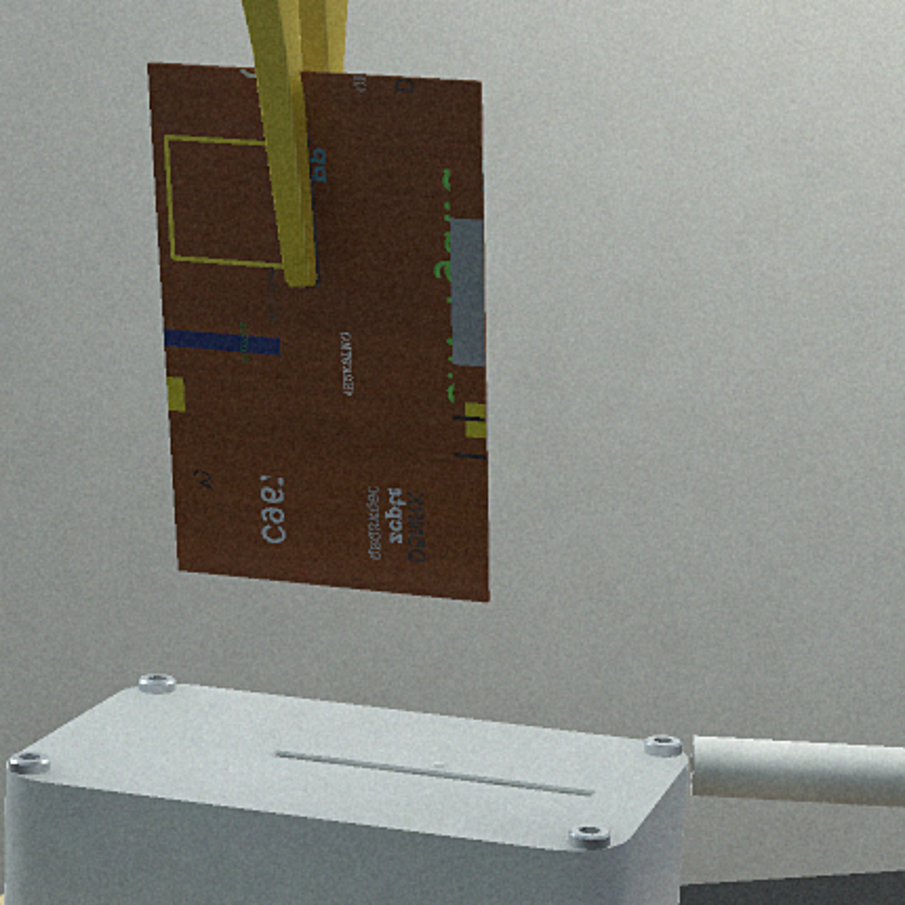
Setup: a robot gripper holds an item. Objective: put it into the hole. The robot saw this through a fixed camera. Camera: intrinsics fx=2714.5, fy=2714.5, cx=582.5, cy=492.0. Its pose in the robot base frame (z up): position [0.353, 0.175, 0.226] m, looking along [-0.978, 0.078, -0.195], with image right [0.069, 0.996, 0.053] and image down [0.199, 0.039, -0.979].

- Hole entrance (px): (430, 773)
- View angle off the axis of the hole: 73°
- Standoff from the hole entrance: 32 mm
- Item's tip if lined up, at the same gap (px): (438, 588)
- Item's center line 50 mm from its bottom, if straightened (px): (342, 284)
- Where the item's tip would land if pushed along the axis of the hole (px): (325, 772)
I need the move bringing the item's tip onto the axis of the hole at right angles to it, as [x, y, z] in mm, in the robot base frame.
[-1.3, 17.6, 0.0]
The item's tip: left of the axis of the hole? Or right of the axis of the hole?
Left
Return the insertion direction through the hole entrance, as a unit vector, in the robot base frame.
[0.00, 0.00, -1.00]
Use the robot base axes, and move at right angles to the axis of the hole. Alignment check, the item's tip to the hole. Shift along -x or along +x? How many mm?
-x, 1 mm
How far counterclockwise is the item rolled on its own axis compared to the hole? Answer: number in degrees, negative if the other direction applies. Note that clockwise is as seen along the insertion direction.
0
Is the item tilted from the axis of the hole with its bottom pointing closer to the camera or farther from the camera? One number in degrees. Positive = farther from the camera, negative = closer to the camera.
10
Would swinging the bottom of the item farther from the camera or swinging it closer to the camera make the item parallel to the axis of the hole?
Closer
